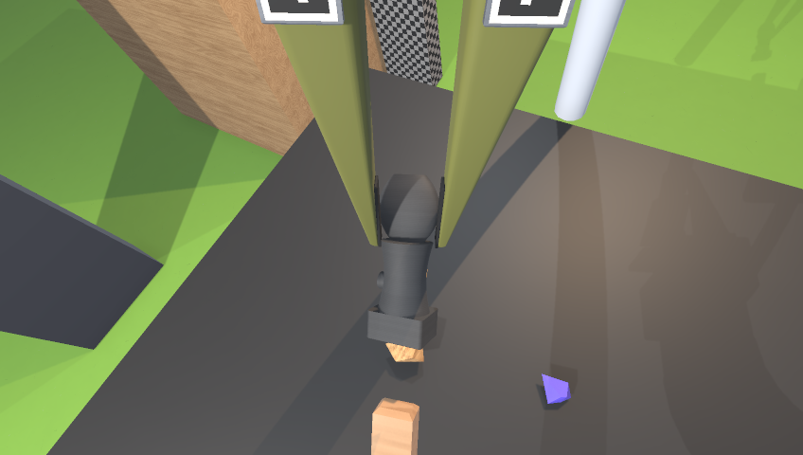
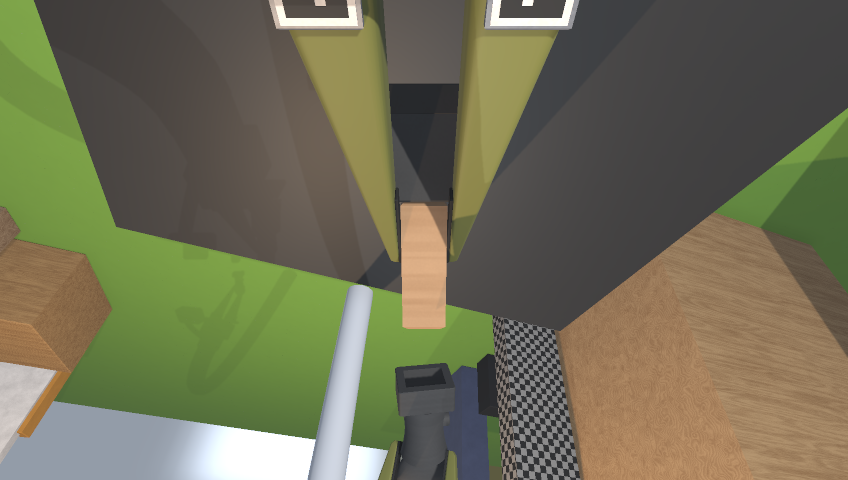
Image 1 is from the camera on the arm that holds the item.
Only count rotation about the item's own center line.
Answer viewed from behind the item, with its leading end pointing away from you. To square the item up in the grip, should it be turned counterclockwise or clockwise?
counterclockwise

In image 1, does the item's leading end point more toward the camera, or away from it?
away

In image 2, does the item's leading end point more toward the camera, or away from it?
toward
